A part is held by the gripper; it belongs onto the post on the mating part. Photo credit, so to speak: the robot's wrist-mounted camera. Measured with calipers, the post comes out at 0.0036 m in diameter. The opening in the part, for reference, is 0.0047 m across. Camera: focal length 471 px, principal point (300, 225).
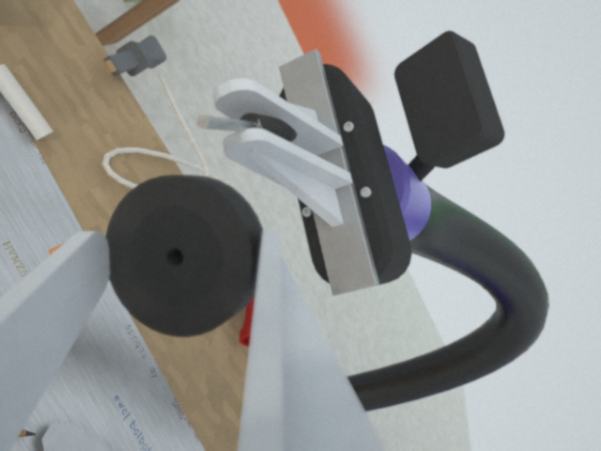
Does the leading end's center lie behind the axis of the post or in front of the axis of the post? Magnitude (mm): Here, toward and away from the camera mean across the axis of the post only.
9 mm behind

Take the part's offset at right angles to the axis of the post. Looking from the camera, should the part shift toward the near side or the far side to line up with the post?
Near side

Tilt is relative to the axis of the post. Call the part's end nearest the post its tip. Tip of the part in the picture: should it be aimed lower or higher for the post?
higher

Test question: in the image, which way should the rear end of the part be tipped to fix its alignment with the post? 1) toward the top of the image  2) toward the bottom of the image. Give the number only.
2

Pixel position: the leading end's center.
(196, 250)

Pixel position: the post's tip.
(202, 121)

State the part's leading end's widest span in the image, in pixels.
149

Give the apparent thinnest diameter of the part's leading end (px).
134

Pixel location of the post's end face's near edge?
(209, 120)

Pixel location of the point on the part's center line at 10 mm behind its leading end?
(178, 256)

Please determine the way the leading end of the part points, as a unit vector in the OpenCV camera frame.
[0.26, -0.09, 0.96]

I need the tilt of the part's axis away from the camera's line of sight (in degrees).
29

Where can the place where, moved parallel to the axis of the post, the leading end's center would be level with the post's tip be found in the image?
(199, 249)
